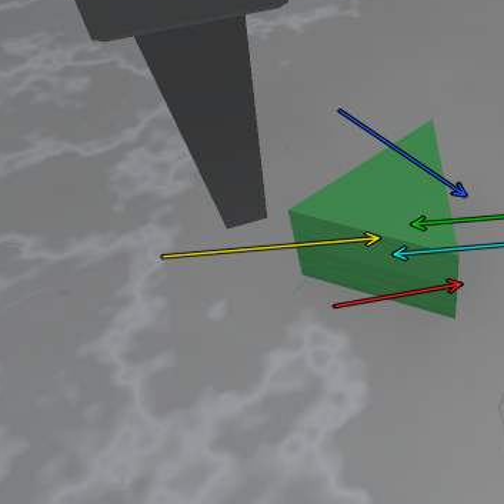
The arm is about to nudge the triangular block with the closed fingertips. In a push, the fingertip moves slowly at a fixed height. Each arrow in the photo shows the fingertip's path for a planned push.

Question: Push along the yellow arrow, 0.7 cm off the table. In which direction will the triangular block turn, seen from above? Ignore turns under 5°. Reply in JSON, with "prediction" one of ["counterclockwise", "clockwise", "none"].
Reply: {"prediction": "counterclockwise"}
